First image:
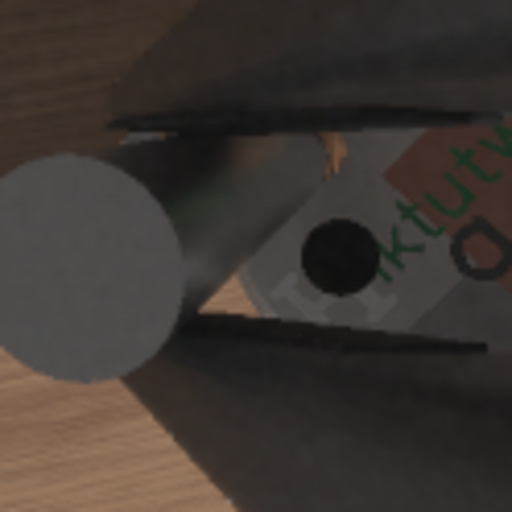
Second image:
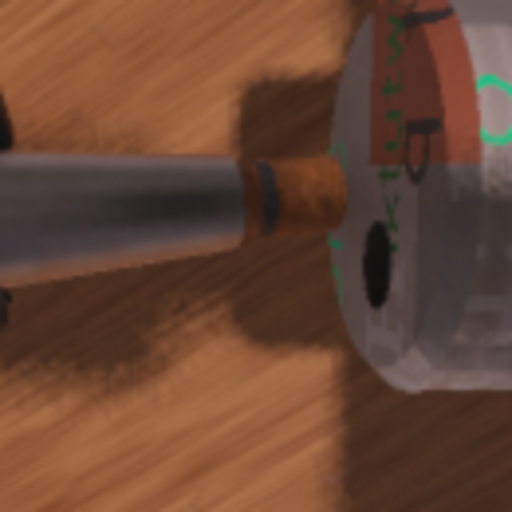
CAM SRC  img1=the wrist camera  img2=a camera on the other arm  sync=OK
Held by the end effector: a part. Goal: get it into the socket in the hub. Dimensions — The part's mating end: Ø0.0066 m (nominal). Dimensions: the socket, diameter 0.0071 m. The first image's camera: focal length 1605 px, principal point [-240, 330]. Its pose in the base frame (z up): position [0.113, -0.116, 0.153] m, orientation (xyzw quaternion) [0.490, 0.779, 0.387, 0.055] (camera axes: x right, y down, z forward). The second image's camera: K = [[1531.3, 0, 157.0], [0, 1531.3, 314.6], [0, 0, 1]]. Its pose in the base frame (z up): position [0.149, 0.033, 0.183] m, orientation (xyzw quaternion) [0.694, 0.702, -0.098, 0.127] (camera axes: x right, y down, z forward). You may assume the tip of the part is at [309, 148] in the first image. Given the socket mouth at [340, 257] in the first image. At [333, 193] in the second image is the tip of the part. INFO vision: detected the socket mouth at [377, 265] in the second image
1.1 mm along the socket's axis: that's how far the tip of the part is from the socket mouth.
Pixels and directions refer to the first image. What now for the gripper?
Tilt the part's tail end 6° toward the top of the picture, pivoting on its tip. Shift the part 10.7 mm toward the bottom of the picture. Then guide it straight in.
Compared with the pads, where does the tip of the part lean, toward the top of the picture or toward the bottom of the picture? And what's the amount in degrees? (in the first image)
up, 11°
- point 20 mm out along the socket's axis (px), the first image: [276, 277]
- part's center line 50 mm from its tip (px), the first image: [104, 253]
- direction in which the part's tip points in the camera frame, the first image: [0.56, -0.24, 0.80]
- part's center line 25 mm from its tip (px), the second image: [49, 215]
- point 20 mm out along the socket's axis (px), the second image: [134, 264]
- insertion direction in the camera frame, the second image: [0.98, 0.00, 0.18]
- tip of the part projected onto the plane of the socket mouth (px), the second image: [345, 193]
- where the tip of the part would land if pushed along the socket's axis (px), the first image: [312, 148]
